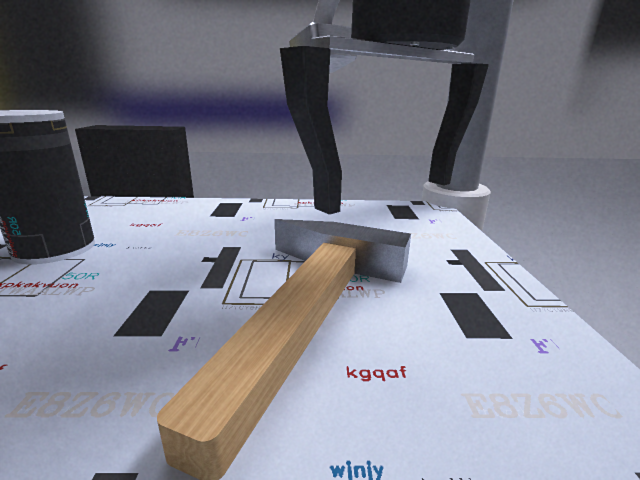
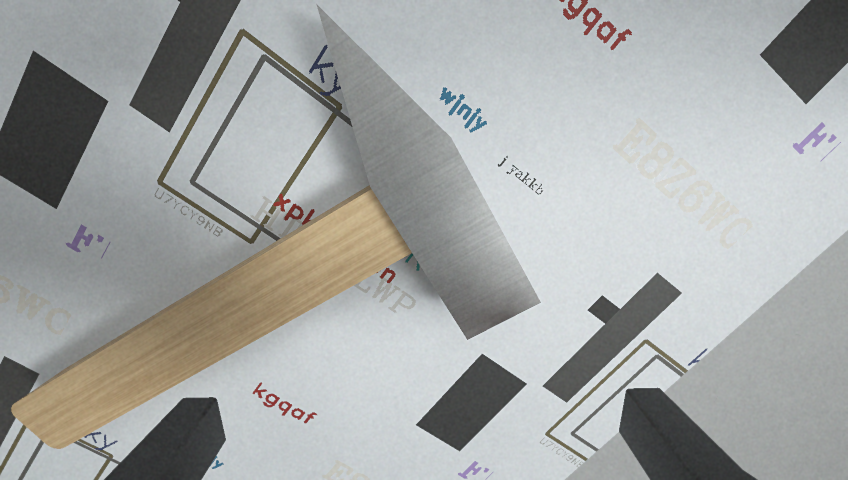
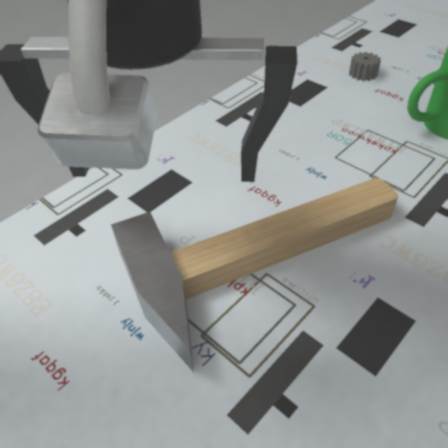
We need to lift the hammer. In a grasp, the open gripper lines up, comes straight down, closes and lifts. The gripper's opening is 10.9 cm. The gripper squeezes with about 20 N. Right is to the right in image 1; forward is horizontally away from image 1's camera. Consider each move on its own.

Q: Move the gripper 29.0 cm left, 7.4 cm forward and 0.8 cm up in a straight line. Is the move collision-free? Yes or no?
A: No

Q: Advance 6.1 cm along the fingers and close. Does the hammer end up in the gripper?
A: No.

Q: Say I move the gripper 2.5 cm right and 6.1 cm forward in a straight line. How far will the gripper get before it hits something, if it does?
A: All the way

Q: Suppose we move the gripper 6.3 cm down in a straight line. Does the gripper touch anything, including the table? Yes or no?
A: Yes
